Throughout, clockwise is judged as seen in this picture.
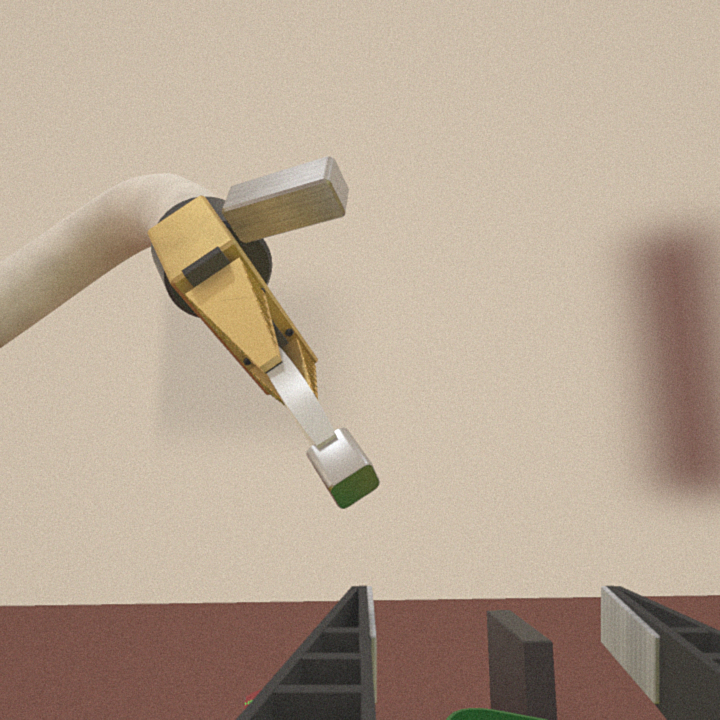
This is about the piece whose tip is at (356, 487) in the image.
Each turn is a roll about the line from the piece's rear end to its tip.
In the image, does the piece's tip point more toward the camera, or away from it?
Toward
